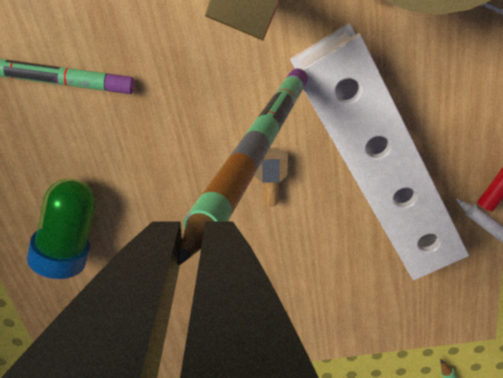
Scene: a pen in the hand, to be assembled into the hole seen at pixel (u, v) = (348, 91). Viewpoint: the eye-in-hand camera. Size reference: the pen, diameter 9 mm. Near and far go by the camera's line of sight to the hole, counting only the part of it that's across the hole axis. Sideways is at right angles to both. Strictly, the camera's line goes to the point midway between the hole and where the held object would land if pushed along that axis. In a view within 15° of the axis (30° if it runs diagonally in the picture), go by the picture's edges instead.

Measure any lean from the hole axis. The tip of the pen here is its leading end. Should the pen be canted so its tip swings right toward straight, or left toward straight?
Left

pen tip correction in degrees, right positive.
-13

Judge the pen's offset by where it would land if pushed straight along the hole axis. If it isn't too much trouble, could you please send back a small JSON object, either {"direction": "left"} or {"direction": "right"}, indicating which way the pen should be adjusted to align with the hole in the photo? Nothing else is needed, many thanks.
{"direction": "right"}

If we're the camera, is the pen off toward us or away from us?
toward us
